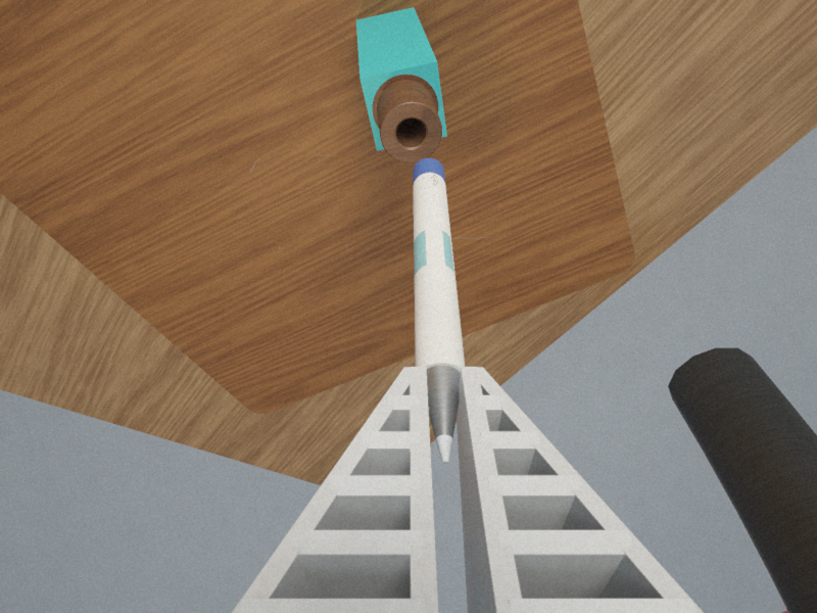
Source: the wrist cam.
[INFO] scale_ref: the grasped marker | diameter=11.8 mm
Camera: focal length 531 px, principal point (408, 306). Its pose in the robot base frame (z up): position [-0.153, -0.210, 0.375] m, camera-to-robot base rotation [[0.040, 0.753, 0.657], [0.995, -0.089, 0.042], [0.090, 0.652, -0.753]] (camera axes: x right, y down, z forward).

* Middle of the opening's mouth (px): (411, 133)
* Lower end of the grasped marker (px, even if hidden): (428, 171)
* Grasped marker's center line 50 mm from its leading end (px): (432, 248)
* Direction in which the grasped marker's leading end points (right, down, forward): [0.00, -0.66, 0.75]
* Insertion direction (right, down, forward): [-0.09, -0.65, 0.75]
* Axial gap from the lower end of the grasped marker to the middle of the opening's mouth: 24.5 mm
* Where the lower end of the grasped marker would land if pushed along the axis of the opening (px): (421, 144)
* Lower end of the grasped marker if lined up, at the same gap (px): (417, 160)
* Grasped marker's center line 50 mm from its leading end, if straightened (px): (447, 246)
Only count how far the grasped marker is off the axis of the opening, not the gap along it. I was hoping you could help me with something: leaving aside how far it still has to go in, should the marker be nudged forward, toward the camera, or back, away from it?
forward
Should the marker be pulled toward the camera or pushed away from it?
pulled
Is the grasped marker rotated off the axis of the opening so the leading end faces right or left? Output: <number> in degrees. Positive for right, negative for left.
+5
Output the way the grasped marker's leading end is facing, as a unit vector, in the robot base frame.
[-0.01, 0.09, -1.00]
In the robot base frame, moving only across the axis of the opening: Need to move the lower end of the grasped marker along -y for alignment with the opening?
Yes
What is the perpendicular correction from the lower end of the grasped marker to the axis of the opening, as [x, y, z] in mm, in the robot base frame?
[-4.7, -4.0, 0.0]
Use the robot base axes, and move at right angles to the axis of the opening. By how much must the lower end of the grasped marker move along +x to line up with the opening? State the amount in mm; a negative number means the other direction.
-4.7
